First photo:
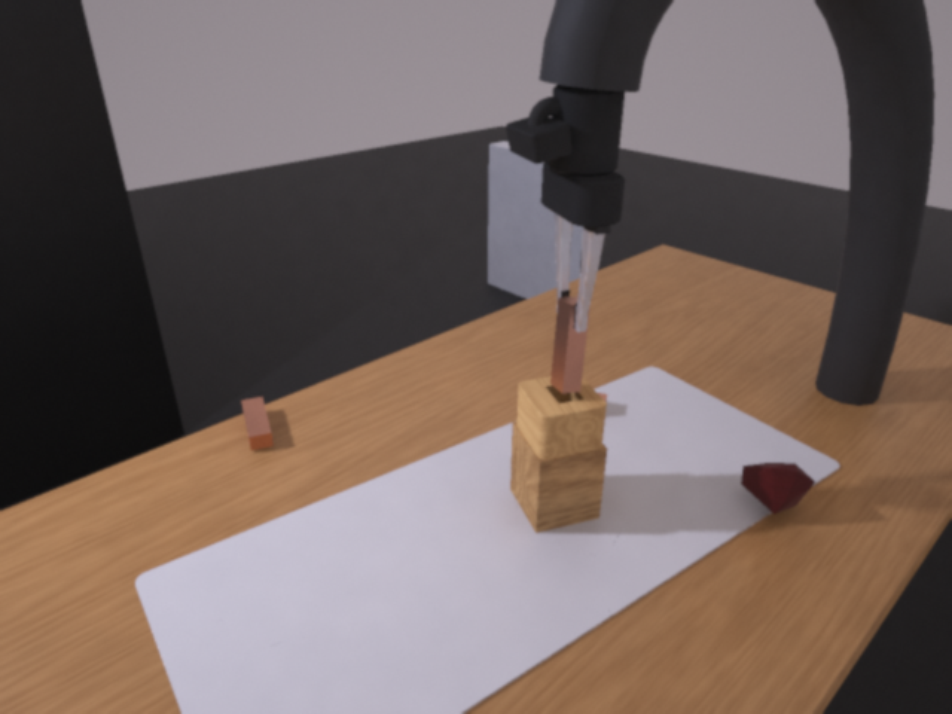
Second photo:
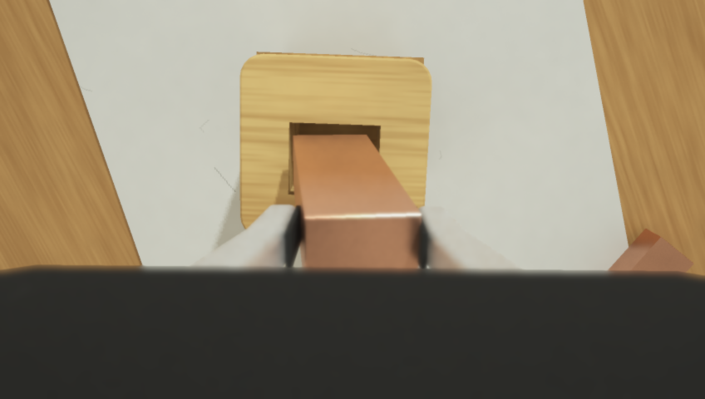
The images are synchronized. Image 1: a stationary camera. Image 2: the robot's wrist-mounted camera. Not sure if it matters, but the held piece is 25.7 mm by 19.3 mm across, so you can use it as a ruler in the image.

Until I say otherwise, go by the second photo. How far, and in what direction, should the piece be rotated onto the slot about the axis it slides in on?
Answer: 2 degrees clockwise
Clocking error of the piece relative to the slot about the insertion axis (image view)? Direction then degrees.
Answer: CCW 2 deg
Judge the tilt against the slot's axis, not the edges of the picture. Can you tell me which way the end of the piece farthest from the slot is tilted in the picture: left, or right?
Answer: Right
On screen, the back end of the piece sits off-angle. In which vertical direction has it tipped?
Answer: Down
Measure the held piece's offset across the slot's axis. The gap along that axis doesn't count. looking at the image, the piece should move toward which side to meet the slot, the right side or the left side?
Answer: the right side
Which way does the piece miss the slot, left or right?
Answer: left
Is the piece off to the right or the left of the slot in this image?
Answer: The left
